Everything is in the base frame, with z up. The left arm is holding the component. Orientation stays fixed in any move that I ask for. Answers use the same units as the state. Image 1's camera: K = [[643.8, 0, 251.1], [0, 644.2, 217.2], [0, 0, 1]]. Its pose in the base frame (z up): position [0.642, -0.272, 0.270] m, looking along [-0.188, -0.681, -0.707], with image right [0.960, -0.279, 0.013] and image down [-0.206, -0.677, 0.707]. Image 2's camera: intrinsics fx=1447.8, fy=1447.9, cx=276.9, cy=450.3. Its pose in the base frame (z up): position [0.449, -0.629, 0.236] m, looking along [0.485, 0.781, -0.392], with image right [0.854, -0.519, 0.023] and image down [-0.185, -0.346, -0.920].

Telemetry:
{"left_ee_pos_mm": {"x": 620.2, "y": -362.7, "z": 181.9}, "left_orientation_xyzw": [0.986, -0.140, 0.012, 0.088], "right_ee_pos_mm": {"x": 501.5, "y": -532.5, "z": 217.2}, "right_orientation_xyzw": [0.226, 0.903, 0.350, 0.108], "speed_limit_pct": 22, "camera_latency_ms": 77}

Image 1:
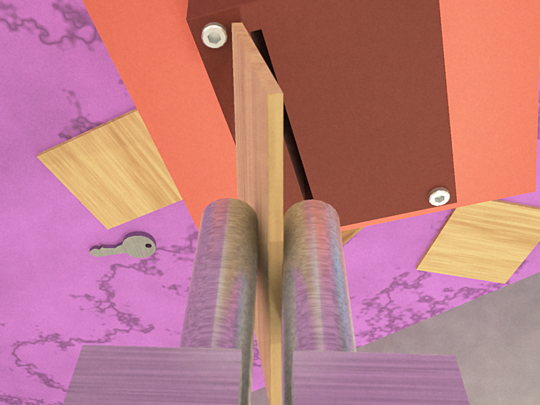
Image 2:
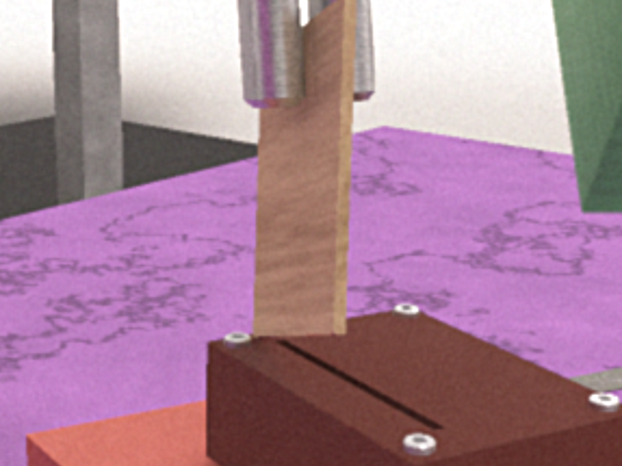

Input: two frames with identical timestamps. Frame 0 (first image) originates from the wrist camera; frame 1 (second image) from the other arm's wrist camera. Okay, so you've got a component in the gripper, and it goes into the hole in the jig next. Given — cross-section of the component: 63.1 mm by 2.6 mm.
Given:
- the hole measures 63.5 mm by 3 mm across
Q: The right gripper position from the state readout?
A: {"x": 501.5, "y": -532.5, "z": 217.2}
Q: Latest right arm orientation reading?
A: [0.226, 0.903, 0.350, 0.108]
